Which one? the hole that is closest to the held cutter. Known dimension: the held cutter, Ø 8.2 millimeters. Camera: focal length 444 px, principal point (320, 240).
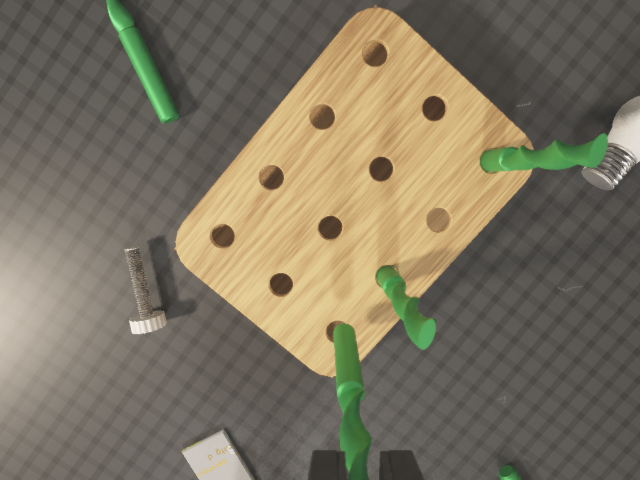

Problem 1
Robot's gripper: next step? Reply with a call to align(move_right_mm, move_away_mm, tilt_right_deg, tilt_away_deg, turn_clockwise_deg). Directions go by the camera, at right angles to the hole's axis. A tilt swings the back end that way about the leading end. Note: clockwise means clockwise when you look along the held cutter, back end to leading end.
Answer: align(-2.3, 2.9, 1, -8, 0)
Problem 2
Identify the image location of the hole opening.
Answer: (338, 331)
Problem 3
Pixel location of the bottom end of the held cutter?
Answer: (344, 332)
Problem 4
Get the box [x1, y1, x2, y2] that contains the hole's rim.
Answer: [326, 320, 349, 343]
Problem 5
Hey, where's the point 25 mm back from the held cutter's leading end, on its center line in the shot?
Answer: (348, 369)
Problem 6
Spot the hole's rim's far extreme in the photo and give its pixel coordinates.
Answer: (339, 343)
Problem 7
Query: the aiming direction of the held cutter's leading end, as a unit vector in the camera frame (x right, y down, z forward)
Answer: [0.00, -0.28, 0.96]
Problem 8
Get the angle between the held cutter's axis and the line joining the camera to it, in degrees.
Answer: 28.2
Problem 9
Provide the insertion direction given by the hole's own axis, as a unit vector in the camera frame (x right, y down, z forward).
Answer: [0.00, -0.14, 0.99]
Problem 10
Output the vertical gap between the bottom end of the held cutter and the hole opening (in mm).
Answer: 9
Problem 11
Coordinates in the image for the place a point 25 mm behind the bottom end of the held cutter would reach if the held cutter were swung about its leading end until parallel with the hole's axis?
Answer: (348, 359)
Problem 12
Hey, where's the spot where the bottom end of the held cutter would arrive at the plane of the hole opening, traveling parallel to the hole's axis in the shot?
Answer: (342, 324)
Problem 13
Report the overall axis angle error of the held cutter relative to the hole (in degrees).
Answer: 8.1
